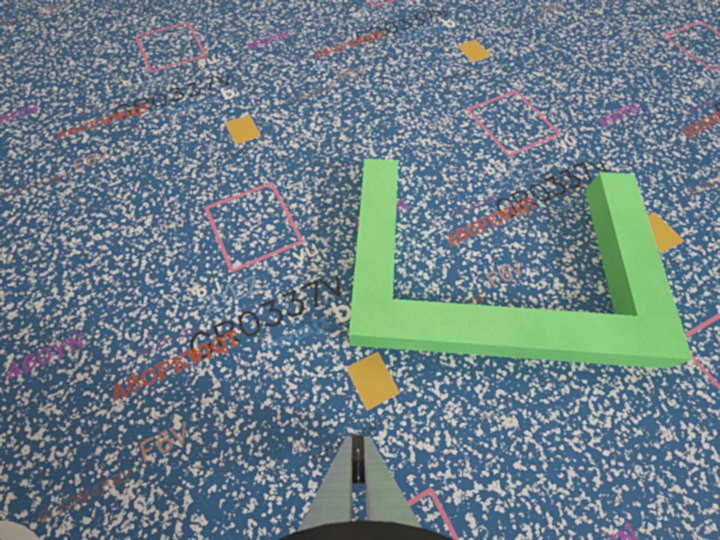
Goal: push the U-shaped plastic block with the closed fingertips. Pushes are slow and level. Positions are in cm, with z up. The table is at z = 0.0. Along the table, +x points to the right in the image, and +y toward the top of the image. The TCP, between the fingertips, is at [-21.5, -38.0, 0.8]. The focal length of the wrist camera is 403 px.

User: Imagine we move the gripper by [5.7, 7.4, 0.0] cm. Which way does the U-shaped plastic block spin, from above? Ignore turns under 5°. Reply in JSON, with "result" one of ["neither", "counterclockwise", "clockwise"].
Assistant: {"result": "clockwise"}

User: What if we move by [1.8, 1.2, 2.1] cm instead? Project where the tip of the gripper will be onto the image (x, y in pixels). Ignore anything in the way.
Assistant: [413, 401]
